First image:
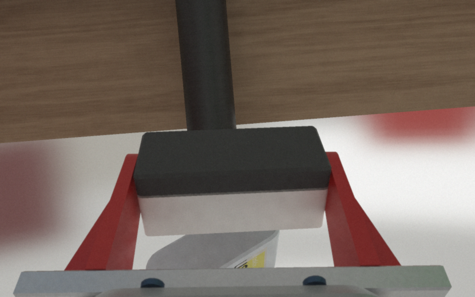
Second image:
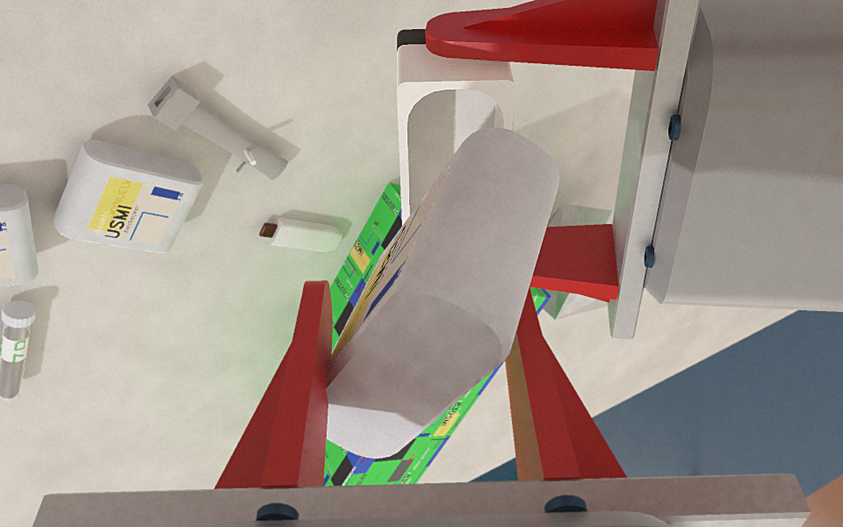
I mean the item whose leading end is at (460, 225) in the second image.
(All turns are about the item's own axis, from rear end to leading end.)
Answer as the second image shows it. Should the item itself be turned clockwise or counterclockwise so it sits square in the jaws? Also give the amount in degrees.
27.7° counterclockwise

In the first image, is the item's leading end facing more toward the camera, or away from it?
Toward

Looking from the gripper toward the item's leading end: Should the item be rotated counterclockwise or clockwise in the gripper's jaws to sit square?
Counterclockwise
